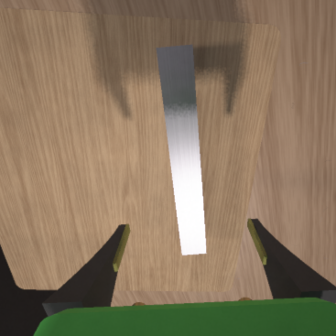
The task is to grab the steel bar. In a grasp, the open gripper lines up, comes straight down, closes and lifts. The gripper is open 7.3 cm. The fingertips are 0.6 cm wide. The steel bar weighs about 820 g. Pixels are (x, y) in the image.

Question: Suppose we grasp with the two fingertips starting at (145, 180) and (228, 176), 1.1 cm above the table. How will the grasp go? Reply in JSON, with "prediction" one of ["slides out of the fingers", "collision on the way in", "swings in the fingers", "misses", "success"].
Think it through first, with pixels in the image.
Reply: Way in: clear.
The fingers overlap it by 1.5 cm from their tips.
Width at the pads: 2.2 cm
Once gripped, the pads press on it head-on.
Weight: about 820 g
Center of mass: (186, 164), 1.4 cm horizontally from the middle of where it's gripped
The pads can hold that.
Answer: {"prediction": "success"}
